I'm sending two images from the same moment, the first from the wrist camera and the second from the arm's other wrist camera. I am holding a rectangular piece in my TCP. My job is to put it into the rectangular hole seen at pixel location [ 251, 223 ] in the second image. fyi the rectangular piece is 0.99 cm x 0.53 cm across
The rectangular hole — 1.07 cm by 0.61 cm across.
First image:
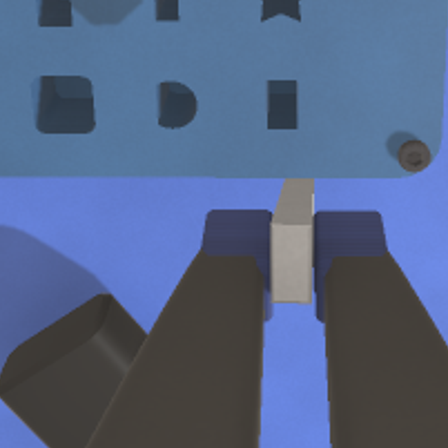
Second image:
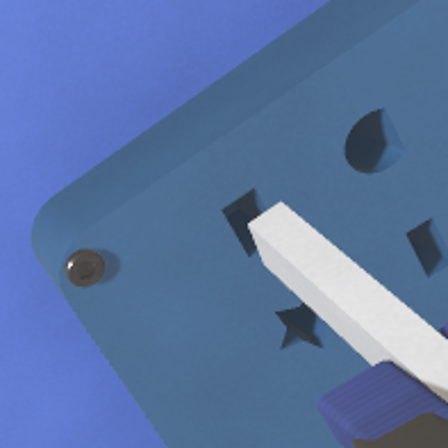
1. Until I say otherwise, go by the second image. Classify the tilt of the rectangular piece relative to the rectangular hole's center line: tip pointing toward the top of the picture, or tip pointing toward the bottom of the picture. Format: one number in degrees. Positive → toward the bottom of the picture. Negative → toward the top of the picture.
-16
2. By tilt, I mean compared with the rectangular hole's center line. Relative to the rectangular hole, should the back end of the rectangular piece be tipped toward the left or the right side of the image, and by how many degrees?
Toward the left side, 14 degrees
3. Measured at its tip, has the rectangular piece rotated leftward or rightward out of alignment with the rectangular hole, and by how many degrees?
Leftward, 14°
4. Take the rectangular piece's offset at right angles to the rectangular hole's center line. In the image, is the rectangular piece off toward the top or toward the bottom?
Top
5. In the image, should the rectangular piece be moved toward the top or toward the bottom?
Bottom
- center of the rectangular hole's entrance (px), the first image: [281, 104]
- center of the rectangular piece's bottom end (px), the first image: [299, 205]
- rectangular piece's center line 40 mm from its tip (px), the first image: [293, 249]
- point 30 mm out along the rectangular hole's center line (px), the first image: [280, 176]
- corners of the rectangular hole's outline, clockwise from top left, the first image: [266, 80], [296, 80], [297, 129], [267, 129]
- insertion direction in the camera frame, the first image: [0.06, -0.32, 0.95]
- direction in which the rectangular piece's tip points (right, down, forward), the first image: [0.10, 0.05, 0.99]
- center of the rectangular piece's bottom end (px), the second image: [270, 232]
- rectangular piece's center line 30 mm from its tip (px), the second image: [416, 360]
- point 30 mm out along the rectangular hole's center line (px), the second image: [341, 281]
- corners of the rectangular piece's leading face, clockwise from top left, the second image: [245, 222], [279, 199], [294, 242], [262, 263]
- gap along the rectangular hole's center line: 23.5 mm
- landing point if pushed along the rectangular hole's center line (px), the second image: [208, 192]
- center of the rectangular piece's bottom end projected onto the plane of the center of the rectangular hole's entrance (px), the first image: [298, 147]
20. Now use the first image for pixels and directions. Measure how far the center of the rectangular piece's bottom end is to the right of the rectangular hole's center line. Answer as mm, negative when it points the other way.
3.4
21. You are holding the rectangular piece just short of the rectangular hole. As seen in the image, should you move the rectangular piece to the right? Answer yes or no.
No
